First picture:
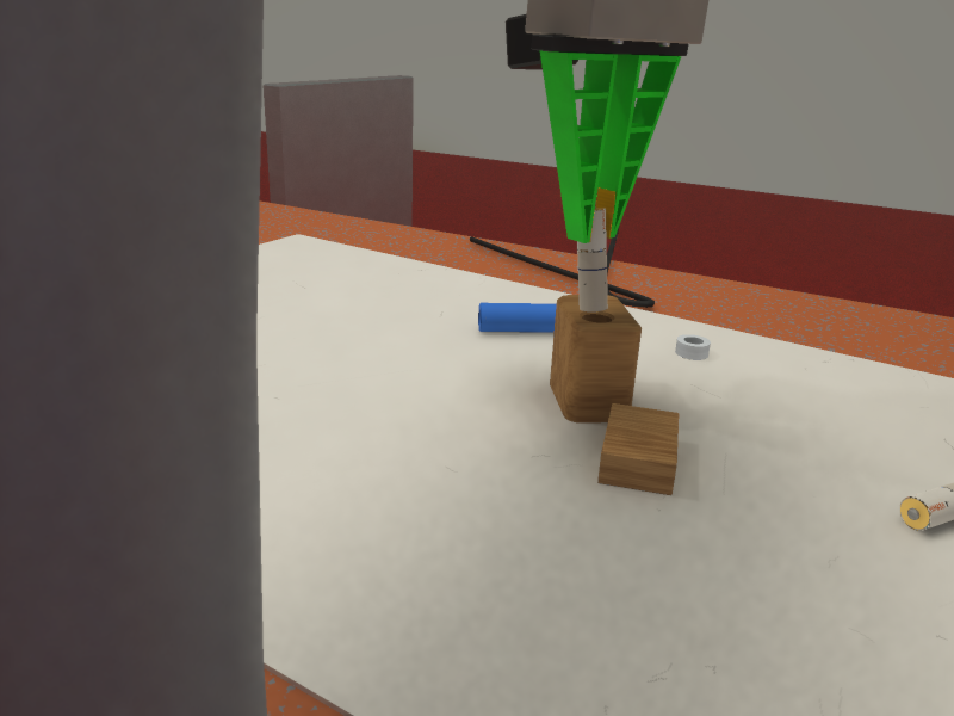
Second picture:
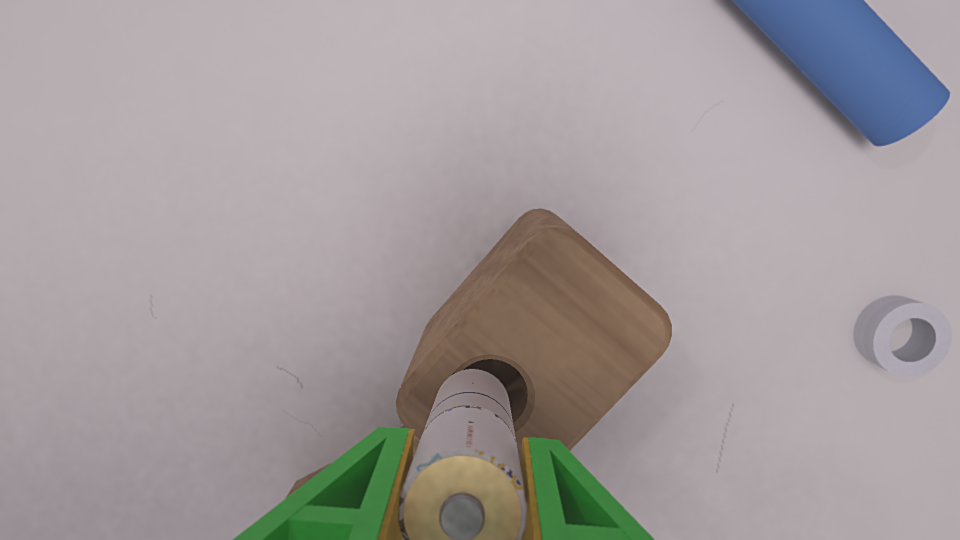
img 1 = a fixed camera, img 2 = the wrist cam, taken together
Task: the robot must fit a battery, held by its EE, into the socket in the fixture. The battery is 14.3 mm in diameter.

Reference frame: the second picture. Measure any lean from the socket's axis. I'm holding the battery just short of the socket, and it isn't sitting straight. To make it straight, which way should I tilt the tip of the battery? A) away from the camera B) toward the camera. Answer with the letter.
B
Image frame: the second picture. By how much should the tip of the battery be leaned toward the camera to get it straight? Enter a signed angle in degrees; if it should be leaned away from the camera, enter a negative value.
10°
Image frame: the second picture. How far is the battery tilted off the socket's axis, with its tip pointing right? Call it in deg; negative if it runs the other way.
0
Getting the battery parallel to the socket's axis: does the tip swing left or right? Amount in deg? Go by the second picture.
0°
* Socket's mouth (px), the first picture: (597, 316)
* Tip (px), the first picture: (593, 309)
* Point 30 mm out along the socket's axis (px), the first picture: (603, 259)
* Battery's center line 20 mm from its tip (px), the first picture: (592, 269)
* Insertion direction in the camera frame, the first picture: [-0.04, 0.92, 0.39]
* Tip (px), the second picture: (472, 405)
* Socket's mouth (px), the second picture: (490, 397)
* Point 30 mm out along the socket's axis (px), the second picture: (488, 474)
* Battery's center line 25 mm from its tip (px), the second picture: (468, 444)
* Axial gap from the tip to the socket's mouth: 4.7 mm
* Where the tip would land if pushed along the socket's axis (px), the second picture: (473, 396)
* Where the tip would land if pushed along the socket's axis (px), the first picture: (592, 317)
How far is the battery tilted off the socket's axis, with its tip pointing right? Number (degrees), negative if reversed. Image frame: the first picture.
7
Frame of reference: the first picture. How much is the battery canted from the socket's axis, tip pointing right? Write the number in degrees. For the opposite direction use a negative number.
7
